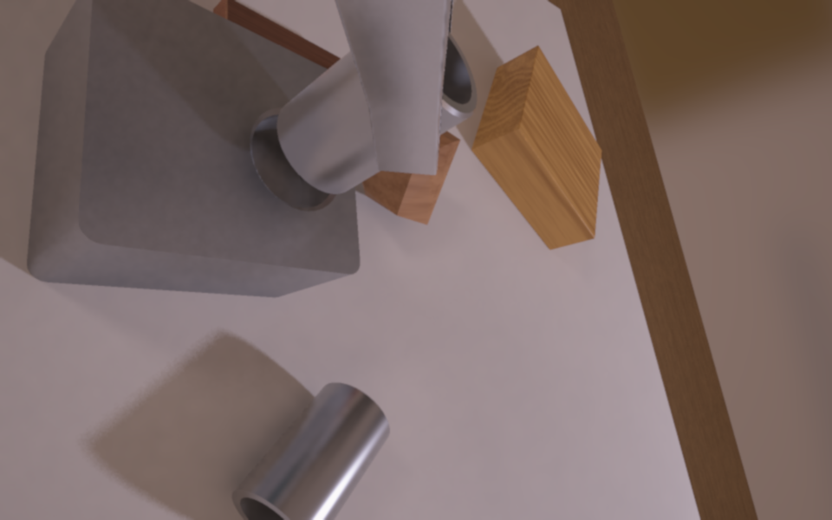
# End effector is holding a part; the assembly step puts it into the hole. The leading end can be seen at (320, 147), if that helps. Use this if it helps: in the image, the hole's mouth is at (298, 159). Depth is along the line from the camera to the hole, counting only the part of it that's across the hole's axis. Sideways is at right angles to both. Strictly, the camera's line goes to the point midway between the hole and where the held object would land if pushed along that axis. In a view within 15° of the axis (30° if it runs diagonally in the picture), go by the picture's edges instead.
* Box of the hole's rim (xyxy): [254, 112, 336, 206]
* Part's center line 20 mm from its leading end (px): (361, 117)
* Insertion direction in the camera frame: [-0.74, 0.22, 0.63]
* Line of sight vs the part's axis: 52°
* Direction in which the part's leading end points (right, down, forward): [-0.75, 0.33, 0.57]
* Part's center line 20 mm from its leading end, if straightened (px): (361, 123)
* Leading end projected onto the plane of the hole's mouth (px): (298, 159)
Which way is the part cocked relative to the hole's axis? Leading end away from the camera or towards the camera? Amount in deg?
Towards, 6°
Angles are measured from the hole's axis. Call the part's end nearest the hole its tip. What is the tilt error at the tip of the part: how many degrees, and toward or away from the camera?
6° toward the camera
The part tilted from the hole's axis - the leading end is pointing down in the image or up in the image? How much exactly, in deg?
Down, 4°
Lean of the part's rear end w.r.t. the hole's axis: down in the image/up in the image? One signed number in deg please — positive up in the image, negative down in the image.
4
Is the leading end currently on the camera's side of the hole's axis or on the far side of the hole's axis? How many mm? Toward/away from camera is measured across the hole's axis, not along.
0 mm
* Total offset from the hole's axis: 0 mm
